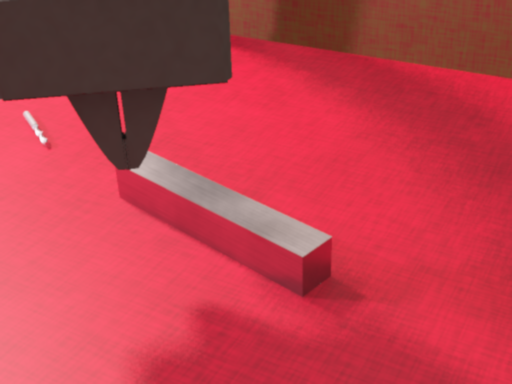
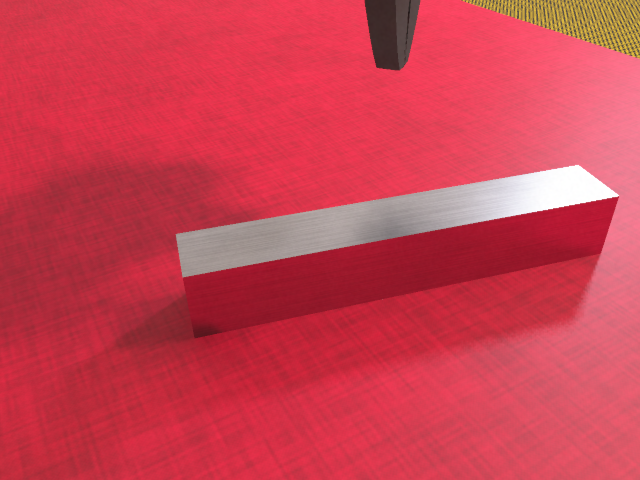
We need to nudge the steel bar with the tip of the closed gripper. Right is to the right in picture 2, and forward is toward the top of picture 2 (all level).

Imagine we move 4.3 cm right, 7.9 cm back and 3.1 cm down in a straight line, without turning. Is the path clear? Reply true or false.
true
